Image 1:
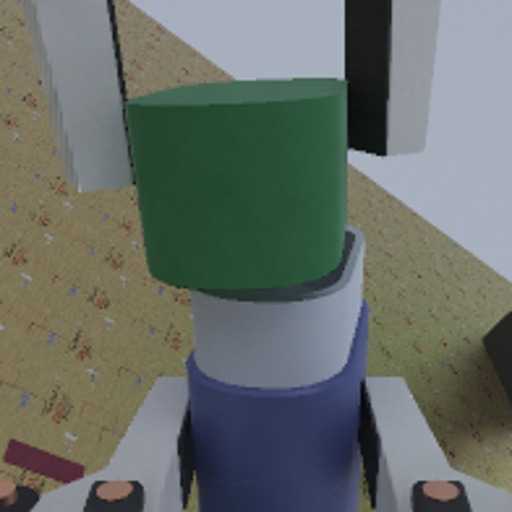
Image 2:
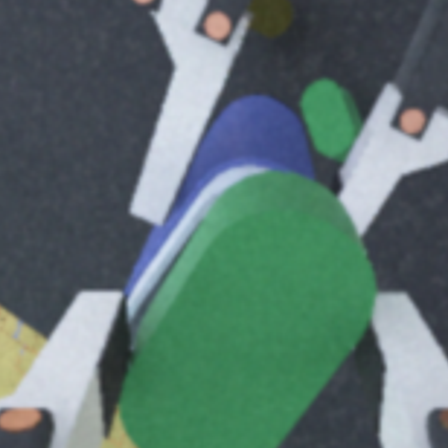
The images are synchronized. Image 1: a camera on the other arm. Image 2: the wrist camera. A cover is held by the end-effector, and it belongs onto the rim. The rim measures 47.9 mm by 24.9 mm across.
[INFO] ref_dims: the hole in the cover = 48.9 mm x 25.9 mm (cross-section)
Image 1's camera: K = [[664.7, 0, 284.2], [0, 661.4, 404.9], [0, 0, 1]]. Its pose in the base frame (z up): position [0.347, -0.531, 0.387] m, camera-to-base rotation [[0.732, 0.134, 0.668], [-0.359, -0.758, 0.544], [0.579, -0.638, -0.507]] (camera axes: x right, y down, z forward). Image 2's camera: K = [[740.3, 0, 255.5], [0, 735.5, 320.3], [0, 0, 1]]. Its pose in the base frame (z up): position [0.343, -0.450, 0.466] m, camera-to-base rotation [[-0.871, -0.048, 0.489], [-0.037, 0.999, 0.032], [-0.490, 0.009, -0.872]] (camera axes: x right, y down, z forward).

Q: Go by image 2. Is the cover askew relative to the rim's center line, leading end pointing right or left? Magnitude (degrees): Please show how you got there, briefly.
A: Leading end at (243, 298)
20 mm back along its center line: (242, 349)
If it were straight, that would be at (239, 347)
The difference has a component of 3.2 px right
At about 6.17 px/mm, that's 3.2 / 6.17 = 0.5 mm
Its back end leans asin(0.5 / 20) = 1° that way, so its leading end points left
So: 1° left
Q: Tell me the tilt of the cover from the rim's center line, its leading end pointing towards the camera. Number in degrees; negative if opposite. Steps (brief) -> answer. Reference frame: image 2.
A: Leading end at (243, 298)
20 mm back along its center line: (242, 349)
If it were straight, that would be at (239, 347)
The difference has a component of 1.5 px away from the camera
At about 5.44 px/mm, that's 1.5 / 5.44 = 0.3 mm
Its back end leans asin(0.3 / 20) = 1° that way, so its leading end points towards the camera
So: 1
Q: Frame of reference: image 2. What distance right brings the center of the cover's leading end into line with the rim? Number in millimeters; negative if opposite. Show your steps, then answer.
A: Leading end at (243, 298), rim at (215, 297)
Gap along the axis ≈ 3.4 mm
Pushed straight on, it lands at (243, 291)
Its miss has a component of 27.6 px right
Scale that way ≈ 5.24 px/mm
Offset = 27.6 / 5.24 = 5.3 mm
So: -5.3
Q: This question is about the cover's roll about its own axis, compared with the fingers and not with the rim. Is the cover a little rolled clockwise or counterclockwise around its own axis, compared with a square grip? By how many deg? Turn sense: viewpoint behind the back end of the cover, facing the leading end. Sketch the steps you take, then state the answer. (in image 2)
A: Across its leading end, its midline runs from (176, 261) to (306, 333)
Square in the fingers, that would run from (167, 298) to (319, 298)
So it's rolled about 31° clockwise
So: 31° clockwise
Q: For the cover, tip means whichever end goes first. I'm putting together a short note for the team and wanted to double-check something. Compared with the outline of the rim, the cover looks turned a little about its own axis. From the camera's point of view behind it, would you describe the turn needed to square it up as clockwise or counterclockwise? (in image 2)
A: Clockwise
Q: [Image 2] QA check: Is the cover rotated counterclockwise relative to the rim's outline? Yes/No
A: Yes
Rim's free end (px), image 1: (285, 253)
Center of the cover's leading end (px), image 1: (258, 239)
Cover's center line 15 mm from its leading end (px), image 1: (252, 142)
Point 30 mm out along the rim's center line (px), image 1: (283, 56)
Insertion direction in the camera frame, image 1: [0.01, 0.87, 0.49]
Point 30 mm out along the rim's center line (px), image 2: (202, 374)
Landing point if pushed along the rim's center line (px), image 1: (258, 259)
